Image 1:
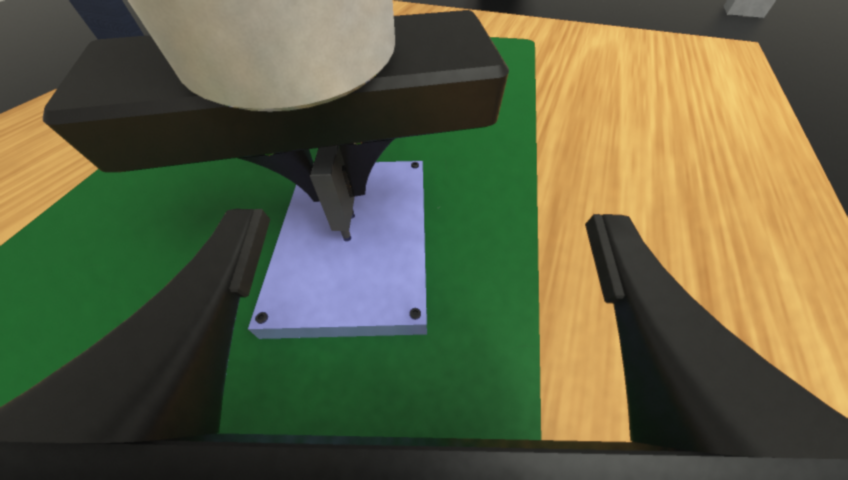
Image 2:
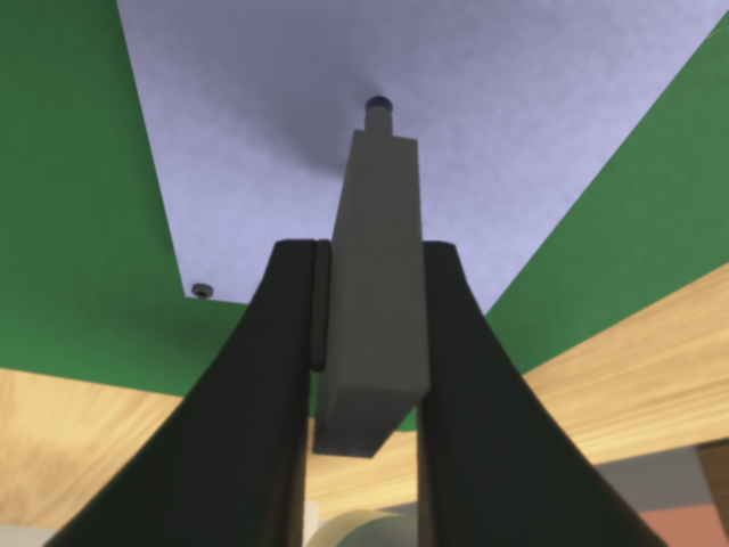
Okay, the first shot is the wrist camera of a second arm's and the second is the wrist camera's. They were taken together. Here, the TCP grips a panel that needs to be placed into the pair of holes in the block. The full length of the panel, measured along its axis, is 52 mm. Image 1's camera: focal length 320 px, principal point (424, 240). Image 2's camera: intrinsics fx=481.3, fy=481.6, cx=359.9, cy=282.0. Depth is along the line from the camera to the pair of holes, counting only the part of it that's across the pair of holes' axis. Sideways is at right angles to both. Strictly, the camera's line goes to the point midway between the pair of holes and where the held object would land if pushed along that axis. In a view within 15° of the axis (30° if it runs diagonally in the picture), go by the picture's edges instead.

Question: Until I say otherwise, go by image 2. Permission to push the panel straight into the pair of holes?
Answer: Yes. It's lined up and straight, so guide it straight in.
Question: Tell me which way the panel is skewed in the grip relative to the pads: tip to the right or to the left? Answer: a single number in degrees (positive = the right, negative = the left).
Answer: 1
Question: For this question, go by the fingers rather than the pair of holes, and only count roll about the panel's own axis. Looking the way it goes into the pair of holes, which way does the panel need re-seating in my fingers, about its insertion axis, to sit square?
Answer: Counterclockwise
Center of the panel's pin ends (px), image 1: (348, 224)
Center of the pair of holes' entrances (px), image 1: (349, 226)
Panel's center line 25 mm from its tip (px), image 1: (339, 195)
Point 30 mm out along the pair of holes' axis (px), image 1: (338, 191)
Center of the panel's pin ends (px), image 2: (368, 155)
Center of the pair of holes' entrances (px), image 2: (369, 147)
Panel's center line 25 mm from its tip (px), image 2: (365, 260)
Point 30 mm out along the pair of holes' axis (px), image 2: (365, 275)
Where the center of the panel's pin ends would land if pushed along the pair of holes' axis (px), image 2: (369, 147)
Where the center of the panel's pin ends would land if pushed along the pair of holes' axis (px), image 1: (349, 226)
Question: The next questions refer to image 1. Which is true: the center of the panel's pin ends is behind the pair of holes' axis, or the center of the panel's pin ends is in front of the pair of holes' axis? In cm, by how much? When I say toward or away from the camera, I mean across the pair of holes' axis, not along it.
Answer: 0.0 cm
